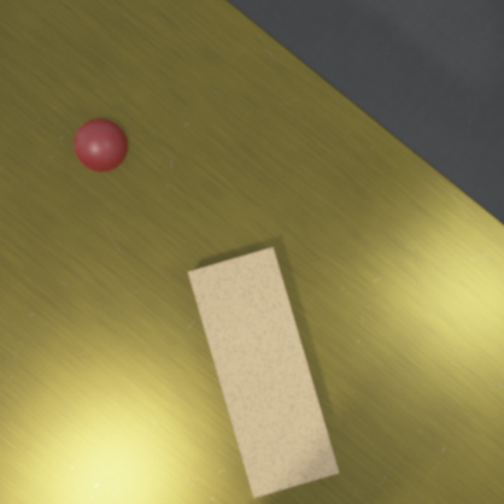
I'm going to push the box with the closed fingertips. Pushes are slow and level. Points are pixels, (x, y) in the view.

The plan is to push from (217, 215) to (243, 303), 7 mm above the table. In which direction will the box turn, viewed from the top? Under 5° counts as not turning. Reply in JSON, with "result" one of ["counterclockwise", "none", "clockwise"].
{"result": "none"}
